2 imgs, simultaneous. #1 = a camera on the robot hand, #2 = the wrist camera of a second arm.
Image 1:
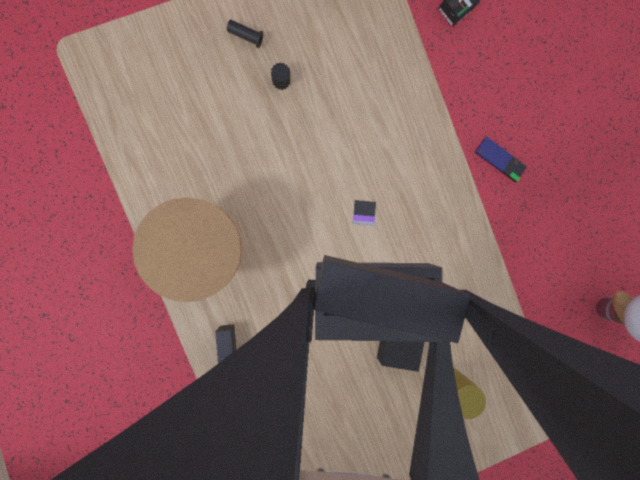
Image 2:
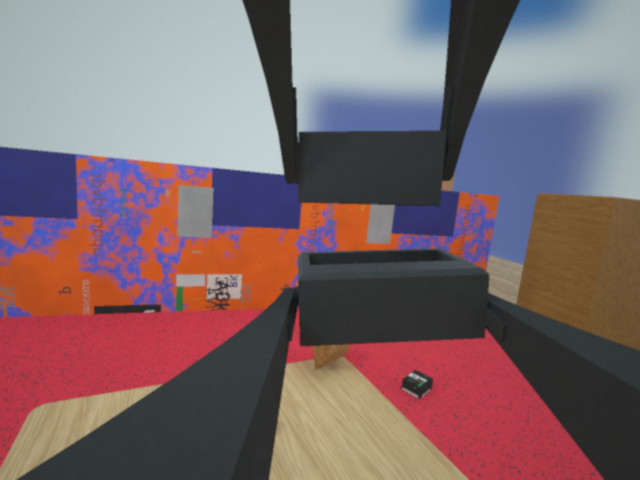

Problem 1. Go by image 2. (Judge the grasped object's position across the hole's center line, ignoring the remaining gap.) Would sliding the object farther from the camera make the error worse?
Yes

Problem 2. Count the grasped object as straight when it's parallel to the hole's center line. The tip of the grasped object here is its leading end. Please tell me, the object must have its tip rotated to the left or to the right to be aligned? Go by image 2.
To the right.

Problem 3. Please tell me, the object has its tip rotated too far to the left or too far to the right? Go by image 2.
Too far to the left.

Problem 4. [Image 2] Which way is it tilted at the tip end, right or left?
left

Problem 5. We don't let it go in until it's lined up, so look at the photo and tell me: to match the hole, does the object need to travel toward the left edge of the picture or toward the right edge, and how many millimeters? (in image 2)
Toward the right edge, 3.8 mm

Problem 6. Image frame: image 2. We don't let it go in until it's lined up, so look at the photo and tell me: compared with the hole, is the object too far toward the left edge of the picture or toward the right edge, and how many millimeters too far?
Toward the left edge, 3.8 mm

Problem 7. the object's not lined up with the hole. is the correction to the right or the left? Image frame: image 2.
to the right
